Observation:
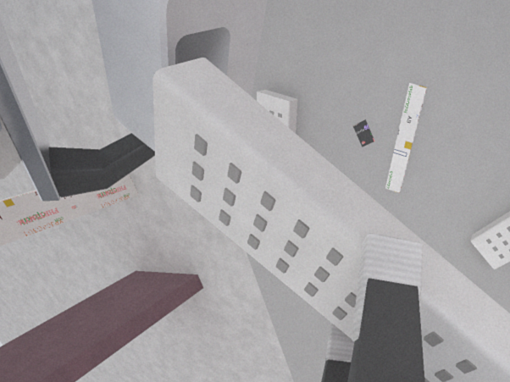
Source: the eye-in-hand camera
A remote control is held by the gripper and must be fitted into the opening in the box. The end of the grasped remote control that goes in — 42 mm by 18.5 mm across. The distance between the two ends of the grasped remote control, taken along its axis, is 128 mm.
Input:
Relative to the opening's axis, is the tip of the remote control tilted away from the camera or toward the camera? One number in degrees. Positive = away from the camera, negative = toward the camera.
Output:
-2
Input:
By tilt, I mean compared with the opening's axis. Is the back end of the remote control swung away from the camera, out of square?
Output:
Yes
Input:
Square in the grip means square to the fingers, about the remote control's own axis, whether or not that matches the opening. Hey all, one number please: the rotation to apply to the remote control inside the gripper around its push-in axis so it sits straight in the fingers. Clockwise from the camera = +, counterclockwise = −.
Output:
-17°
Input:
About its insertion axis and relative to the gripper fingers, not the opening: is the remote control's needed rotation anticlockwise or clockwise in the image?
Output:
anticlockwise
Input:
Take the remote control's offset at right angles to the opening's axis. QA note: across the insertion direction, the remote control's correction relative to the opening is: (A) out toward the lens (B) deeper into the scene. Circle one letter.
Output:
B
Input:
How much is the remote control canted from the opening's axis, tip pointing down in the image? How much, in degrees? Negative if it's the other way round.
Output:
-1
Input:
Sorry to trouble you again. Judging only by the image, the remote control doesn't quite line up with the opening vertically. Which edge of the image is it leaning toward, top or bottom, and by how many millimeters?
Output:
Bottom, 11.7 mm
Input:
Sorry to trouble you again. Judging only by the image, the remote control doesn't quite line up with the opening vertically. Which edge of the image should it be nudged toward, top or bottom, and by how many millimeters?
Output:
Top, 11.7 mm
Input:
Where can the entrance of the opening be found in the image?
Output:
(202,96)
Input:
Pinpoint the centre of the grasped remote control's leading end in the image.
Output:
(180,123)
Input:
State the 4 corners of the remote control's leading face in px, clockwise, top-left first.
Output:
(152,70), (208,55), (198,159), (155,180)
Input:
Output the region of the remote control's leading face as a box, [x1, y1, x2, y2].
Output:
[152, 55, 208, 180]
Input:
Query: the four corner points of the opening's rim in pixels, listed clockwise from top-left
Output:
(174,37), (231,25), (221,135), (177,156)
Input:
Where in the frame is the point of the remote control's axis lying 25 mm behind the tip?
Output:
(241,174)
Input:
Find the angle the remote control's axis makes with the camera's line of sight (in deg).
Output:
58
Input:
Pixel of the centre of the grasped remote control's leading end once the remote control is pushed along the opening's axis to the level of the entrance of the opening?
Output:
(162,109)
